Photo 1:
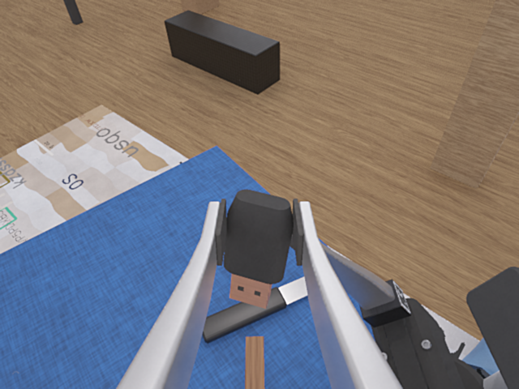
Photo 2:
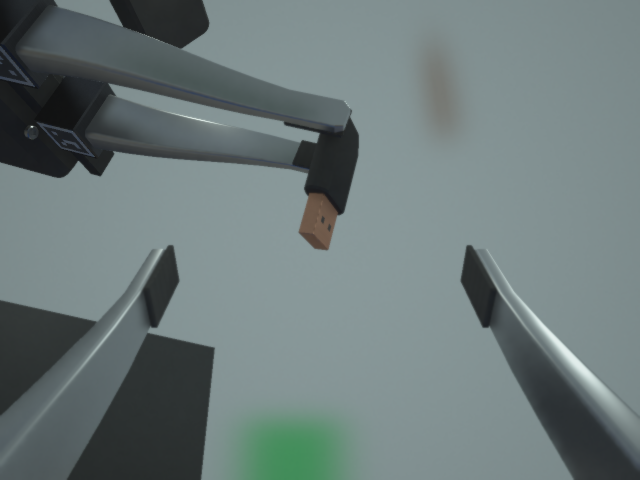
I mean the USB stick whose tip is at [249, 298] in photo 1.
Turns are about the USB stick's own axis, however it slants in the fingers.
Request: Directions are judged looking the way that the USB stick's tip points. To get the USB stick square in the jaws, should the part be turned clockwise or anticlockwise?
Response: anticlockwise
